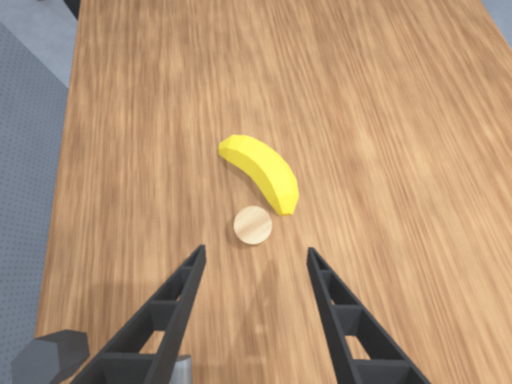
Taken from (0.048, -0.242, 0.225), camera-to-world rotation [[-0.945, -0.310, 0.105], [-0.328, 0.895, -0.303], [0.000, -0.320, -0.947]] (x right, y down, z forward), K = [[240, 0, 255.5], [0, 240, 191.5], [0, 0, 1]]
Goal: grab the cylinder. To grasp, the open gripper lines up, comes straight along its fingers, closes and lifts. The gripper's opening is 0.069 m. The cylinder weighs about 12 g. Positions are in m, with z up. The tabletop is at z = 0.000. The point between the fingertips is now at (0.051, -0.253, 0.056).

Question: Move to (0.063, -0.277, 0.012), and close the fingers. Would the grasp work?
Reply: Yes

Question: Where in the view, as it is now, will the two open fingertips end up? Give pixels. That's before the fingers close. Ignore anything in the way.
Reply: (214, 226) and (291, 227)

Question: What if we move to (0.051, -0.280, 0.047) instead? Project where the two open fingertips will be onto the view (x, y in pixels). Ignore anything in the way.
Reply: (222, 219) and (314, 221)

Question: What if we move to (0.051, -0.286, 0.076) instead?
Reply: (219, 200) and (326, 203)
